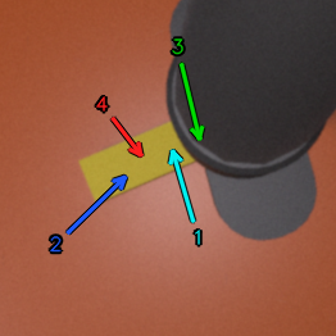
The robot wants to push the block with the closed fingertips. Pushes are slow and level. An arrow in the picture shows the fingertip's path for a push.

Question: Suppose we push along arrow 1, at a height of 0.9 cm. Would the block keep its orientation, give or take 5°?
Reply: No.
